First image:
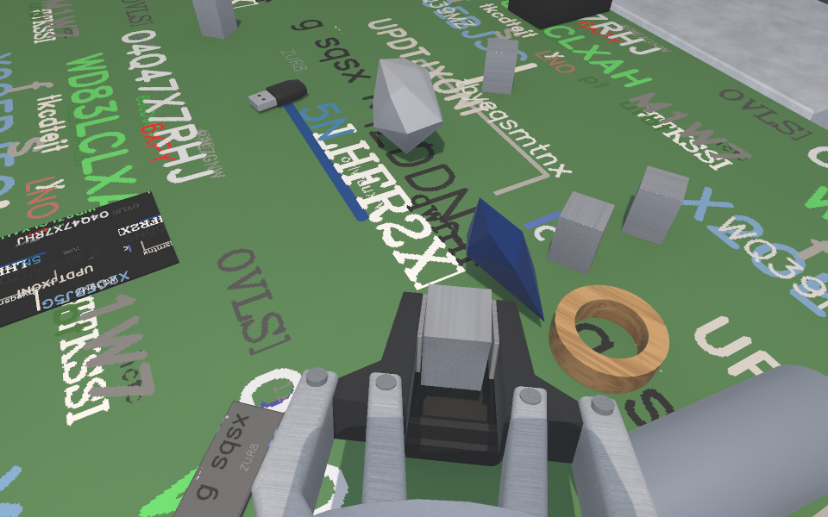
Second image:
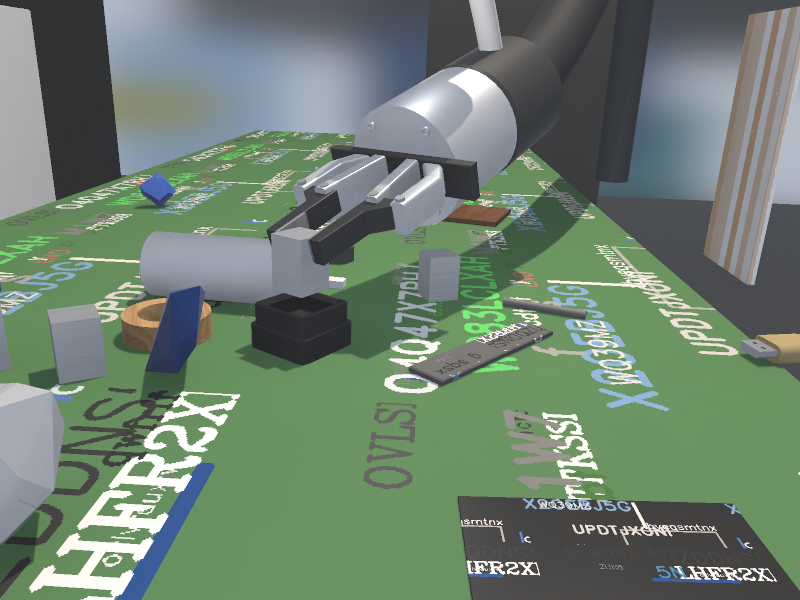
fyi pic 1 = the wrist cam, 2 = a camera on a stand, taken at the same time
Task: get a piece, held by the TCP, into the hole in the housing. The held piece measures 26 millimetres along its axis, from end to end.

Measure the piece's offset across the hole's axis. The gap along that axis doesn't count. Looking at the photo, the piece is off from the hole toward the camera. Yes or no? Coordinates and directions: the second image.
Yes
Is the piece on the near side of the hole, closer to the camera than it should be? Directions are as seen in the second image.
Yes
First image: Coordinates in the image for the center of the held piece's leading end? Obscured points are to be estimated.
(452, 361)
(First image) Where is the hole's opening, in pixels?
(456, 380)
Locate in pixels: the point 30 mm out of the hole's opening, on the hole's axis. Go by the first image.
(464, 325)
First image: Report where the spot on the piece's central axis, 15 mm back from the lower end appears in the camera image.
(455, 334)
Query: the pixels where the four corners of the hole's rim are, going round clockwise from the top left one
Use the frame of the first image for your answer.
(422, 345), (493, 352), (493, 418), (415, 411)
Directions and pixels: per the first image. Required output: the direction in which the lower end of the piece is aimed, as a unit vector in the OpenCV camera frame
[-0.01, 0.67, 0.74]
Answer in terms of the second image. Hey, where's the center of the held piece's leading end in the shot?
(300, 289)
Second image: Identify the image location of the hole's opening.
(301, 301)
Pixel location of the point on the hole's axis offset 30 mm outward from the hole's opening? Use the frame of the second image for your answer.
(300, 238)
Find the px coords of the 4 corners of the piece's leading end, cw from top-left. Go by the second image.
(272, 289), (300, 280), (328, 288), (301, 298)
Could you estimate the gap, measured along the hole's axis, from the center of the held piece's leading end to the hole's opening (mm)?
7.2
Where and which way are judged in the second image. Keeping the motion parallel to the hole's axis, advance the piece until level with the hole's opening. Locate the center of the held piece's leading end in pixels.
(301, 304)
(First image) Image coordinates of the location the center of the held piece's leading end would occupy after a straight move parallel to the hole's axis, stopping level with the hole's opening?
(450, 373)
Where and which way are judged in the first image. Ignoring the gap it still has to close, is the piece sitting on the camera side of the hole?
No
